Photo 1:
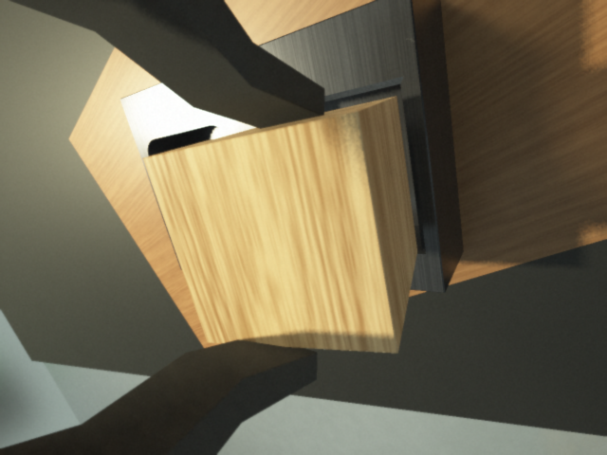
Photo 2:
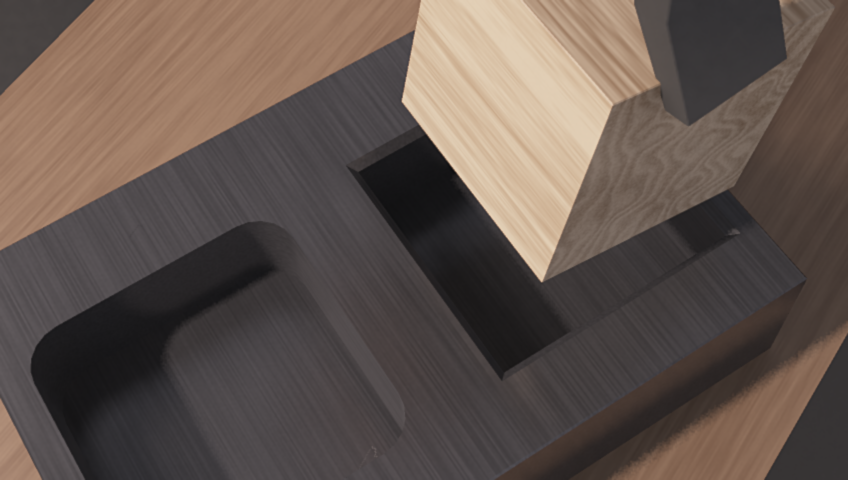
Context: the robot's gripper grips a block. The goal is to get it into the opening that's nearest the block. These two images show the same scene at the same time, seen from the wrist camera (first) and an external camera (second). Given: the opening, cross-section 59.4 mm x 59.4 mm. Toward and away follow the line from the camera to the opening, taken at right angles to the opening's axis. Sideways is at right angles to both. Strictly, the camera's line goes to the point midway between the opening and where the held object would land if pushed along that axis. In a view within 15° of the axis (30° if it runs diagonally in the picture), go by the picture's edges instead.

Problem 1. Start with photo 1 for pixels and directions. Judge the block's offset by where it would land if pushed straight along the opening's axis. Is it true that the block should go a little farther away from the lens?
Yes
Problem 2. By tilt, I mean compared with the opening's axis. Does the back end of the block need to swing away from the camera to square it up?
Yes
